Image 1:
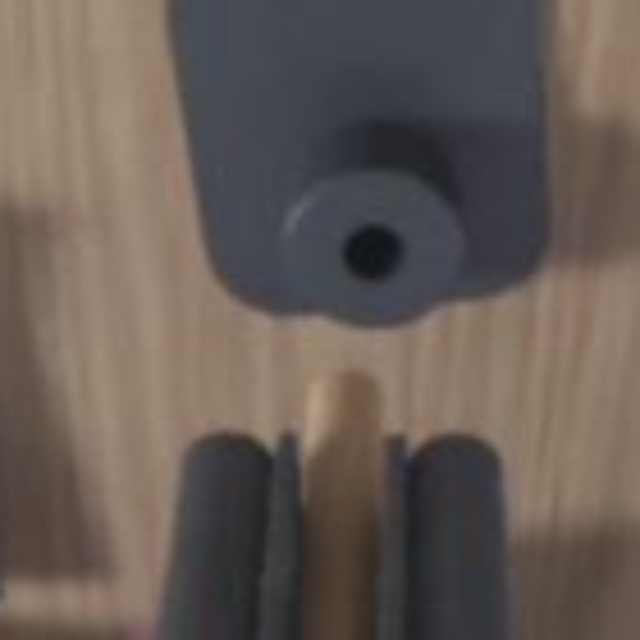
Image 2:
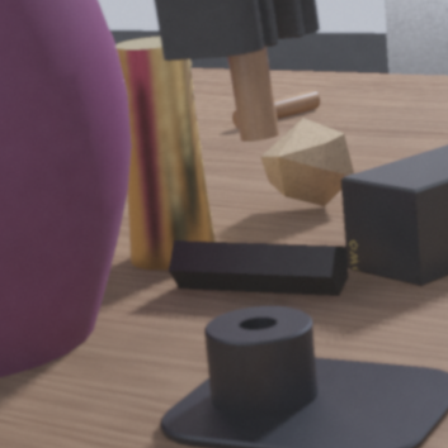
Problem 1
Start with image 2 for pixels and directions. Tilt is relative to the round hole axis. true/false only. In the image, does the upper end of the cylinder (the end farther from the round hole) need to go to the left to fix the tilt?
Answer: false
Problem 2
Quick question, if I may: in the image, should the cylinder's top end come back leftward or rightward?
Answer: It should come back 4° rightward.
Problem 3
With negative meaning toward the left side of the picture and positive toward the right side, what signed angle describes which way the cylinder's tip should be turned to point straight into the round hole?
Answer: -4°
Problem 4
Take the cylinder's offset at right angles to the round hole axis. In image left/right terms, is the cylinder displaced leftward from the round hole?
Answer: No
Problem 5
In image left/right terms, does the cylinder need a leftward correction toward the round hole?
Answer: Yes
